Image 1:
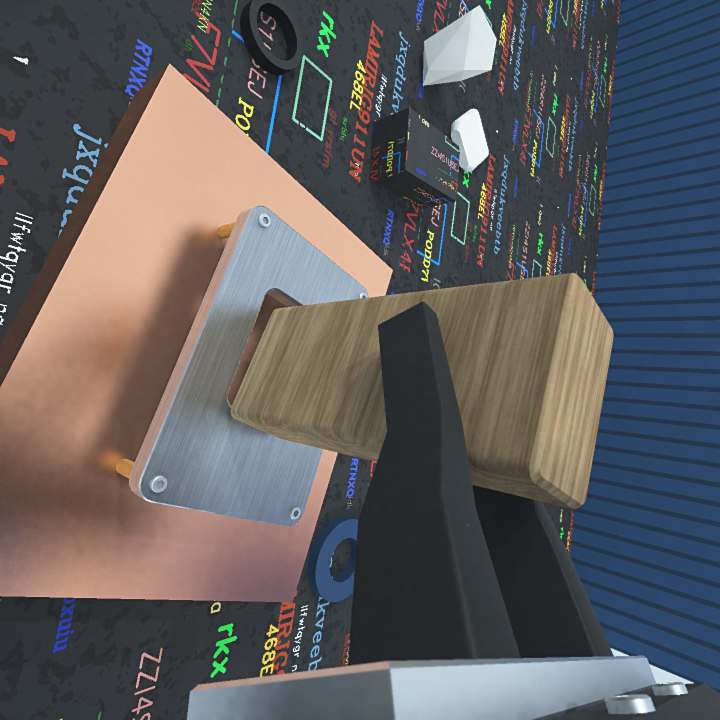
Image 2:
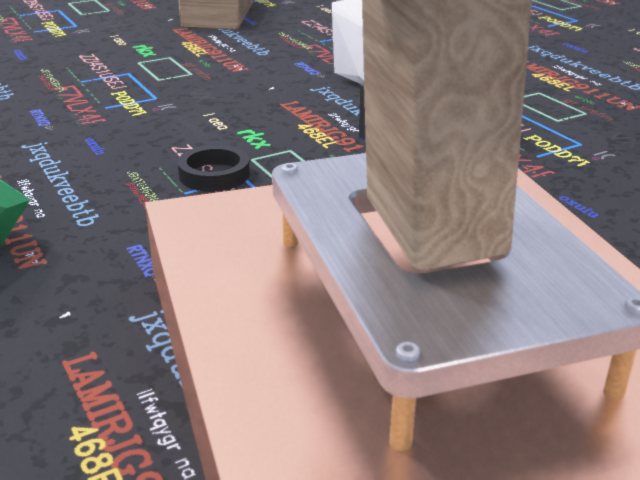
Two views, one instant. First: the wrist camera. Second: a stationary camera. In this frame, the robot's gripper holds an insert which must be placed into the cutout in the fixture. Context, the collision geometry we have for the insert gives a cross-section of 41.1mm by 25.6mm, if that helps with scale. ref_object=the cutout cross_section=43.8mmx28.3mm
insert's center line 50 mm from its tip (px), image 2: (439, 36)
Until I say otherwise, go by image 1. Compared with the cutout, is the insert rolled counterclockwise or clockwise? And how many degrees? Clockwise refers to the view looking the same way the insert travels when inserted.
clockwise, 3°
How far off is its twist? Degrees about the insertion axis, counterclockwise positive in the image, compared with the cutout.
-3
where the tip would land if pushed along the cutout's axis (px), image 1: (274, 373)
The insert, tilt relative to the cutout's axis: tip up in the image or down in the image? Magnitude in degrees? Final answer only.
down, 1°
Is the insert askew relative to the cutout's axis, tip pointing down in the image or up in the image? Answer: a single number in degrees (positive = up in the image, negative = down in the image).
-1
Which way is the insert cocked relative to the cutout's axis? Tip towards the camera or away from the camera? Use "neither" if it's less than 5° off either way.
neither
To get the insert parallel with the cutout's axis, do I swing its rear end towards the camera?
no
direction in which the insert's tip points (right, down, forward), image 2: [0.06, 0.85, 0.53]
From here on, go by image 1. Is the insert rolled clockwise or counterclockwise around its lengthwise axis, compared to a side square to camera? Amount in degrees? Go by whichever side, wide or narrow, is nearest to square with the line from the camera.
clockwise, 22°
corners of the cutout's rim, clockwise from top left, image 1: (270, 286), (324, 321), (288, 428), (225, 404)
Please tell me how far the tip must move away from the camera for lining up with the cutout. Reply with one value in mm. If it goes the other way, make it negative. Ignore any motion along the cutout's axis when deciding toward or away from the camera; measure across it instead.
2
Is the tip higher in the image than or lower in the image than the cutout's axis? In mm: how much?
lower, 5 mm
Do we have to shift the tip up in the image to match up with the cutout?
yes
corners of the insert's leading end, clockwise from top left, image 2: (370, 197), (448, 183), (508, 254), (418, 271)
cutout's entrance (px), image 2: (424, 222)
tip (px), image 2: (434, 223)
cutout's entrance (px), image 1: (279, 359)
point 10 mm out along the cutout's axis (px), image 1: (297, 360)
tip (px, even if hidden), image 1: (279, 374)
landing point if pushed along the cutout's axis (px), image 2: (434, 231)
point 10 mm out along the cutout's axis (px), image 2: (427, 188)
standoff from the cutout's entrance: 2 mm
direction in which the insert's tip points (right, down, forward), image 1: [-0.69, -0.01, 0.72]
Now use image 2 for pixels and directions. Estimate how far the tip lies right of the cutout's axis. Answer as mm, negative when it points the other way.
3
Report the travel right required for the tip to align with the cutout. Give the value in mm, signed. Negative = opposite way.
-3
